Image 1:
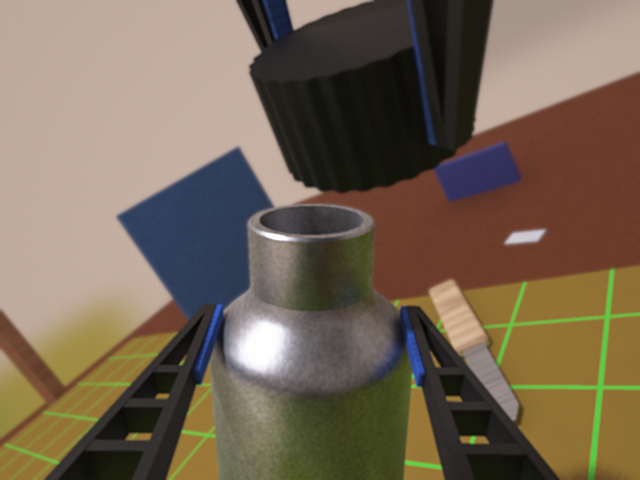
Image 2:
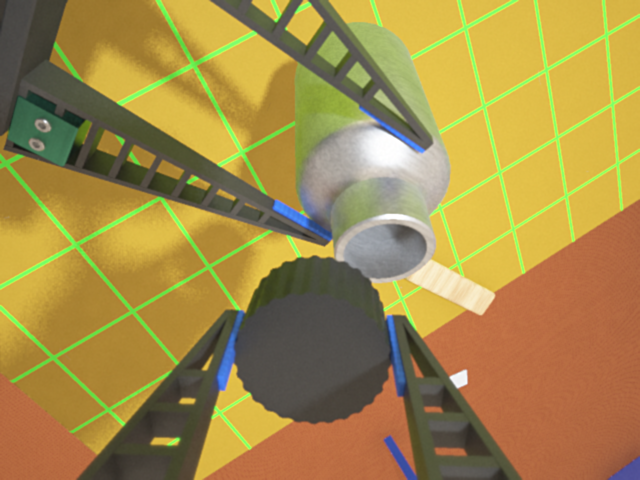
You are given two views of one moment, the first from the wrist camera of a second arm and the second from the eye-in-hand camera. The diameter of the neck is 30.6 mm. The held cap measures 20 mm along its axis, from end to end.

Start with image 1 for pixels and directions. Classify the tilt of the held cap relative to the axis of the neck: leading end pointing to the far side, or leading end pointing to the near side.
Far side
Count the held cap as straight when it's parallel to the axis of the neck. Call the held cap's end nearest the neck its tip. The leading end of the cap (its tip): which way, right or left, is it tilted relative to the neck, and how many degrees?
Right, 17°
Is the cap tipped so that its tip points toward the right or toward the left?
Its tip points toward the right.
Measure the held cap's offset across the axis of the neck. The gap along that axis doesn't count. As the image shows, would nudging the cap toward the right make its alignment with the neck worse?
Yes
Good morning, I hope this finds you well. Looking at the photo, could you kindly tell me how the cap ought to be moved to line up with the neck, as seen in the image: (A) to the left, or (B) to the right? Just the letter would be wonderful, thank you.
A
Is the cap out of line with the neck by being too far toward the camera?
Yes
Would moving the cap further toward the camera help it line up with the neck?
No
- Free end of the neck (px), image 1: [311, 218]
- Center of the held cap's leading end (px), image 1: [376, 137]
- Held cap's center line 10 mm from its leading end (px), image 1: [364, 87]
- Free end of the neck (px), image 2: [385, 253]
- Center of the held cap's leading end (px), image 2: [316, 316]
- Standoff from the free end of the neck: 21.2 mm
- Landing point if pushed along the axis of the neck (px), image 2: [314, 256]
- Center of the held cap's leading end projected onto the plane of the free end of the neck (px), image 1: [371, 242]
